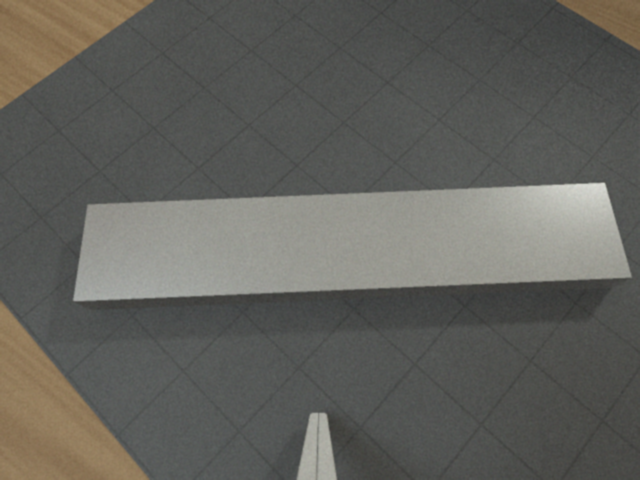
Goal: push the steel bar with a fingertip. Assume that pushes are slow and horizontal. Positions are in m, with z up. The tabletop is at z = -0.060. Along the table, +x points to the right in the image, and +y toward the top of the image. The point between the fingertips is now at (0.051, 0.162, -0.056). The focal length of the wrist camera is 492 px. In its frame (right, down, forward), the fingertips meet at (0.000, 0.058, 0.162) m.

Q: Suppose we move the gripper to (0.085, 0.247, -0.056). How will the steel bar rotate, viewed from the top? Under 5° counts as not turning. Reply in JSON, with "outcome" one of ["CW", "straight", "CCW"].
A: {"outcome": "CCW"}

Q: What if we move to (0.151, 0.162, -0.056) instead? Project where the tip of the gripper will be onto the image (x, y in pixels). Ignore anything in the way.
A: (626, 417)

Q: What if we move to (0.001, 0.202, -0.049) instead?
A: (173, 295)
